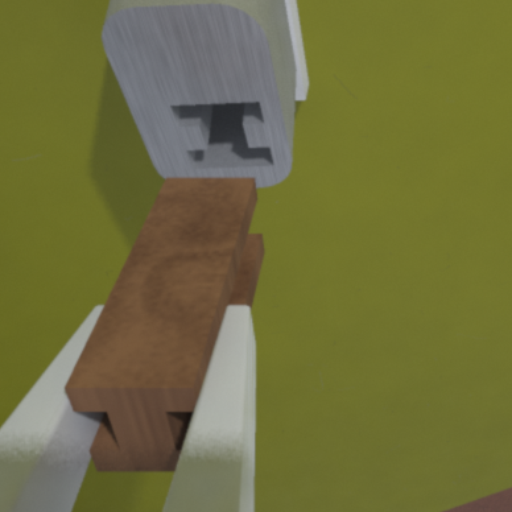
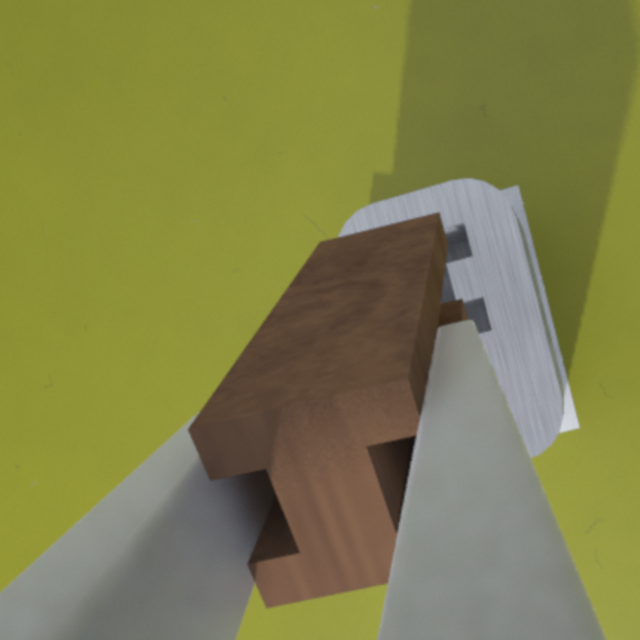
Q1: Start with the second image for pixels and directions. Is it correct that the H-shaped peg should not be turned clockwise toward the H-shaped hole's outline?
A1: Yes

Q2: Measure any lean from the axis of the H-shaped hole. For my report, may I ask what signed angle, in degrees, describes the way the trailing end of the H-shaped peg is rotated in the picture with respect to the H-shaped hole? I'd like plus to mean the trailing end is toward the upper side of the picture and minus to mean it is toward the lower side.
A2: -18°

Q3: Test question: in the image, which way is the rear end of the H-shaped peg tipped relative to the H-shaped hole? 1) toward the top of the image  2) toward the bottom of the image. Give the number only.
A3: 2

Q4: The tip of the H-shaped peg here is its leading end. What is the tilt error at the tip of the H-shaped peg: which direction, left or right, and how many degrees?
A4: Left, 6°

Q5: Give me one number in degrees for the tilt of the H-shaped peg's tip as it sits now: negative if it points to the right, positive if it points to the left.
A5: +6°
